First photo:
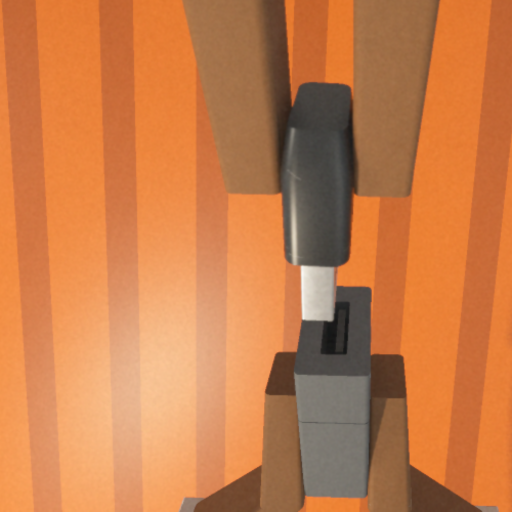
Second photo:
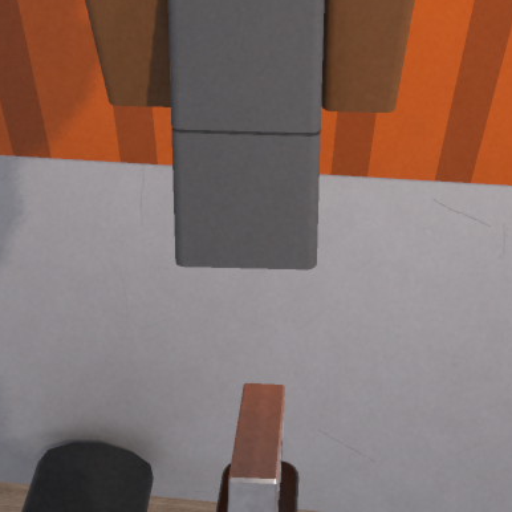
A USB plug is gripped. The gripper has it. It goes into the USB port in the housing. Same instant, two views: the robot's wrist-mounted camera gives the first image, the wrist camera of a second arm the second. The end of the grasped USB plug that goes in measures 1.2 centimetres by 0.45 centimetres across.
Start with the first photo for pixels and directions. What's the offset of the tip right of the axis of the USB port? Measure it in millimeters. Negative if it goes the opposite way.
-2.2
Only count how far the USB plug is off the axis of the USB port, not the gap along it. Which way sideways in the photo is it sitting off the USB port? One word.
left
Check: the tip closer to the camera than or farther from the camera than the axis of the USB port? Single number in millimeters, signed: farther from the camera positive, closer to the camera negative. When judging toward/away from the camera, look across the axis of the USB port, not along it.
-8.9
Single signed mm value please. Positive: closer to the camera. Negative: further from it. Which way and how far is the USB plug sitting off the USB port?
8.9
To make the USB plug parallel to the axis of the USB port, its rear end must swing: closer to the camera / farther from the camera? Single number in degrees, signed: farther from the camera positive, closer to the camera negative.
0.4
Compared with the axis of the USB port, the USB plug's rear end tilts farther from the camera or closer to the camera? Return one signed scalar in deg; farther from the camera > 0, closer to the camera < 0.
-0.4
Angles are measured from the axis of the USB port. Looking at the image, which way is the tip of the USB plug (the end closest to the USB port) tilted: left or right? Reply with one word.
left
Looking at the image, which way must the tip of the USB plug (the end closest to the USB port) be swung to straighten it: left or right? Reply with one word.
right
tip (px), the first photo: (321,290)
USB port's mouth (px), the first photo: (335,326)
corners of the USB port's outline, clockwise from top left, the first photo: (325,301), (350,301), (347,355), (320,354)
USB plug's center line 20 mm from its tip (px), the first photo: (321,181)
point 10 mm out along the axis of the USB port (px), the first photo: (334,286)
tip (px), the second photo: (259,427)
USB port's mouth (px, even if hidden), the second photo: (256,211)
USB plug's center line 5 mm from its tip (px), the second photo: (257,468)
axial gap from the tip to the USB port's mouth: 18.5 mm
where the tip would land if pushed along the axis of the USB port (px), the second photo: (260,261)
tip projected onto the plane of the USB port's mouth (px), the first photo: (324,369)
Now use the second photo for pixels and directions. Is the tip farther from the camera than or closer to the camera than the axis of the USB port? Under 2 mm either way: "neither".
closer
